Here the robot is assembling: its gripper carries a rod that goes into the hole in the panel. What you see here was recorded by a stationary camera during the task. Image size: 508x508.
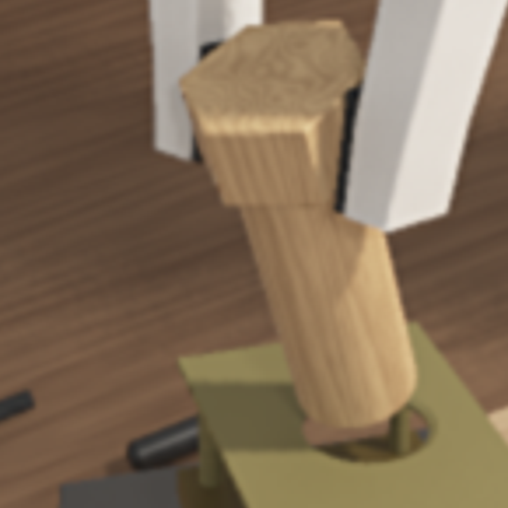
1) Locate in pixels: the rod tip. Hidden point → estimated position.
(357, 388)
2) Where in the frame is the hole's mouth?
(365, 423)
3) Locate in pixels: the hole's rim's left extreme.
(302, 421)
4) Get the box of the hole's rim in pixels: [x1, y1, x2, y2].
[302, 390, 429, 459]
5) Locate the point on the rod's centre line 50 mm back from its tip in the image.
(307, 202)
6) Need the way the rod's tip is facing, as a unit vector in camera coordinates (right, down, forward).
[0.22, 0.75, 0.63]
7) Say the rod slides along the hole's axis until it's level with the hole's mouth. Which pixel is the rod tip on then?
(357, 422)
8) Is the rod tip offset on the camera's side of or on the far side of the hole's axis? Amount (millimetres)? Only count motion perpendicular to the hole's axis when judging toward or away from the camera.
far side, 0.5 mm
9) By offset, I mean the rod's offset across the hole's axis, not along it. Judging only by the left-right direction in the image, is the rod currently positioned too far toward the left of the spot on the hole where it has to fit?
Yes
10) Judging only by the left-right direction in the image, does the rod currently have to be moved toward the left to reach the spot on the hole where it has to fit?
No
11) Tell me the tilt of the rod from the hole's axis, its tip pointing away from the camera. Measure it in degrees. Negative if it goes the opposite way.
+16.1
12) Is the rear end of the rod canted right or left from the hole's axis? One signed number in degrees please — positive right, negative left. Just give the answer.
-11.1
